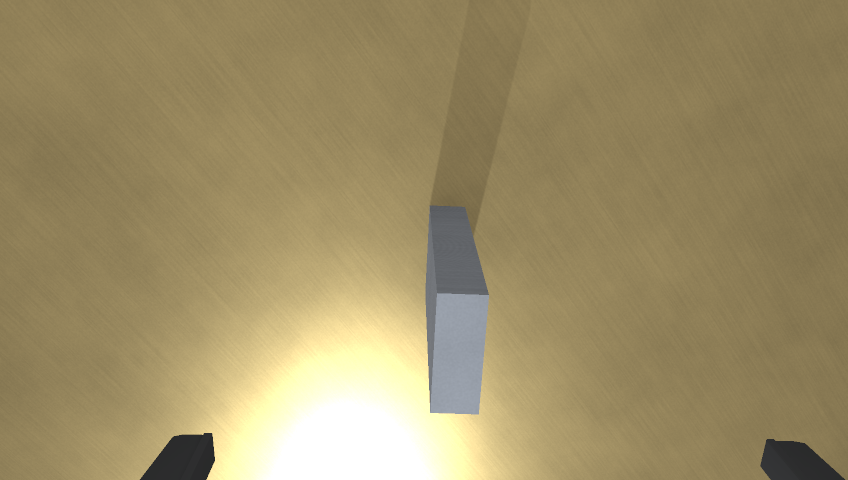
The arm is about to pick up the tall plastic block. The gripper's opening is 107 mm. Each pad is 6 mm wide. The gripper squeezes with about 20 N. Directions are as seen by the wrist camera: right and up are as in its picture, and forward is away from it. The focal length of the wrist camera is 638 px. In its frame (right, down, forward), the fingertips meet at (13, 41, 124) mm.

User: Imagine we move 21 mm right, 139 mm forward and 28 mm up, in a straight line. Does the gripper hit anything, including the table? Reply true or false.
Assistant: false
